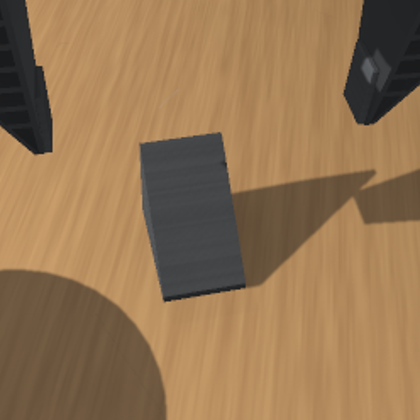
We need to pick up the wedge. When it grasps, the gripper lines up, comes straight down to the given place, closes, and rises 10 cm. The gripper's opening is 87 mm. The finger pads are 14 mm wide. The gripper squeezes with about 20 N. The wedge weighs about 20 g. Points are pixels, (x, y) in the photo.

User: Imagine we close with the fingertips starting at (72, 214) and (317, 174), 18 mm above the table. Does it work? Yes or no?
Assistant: Yes
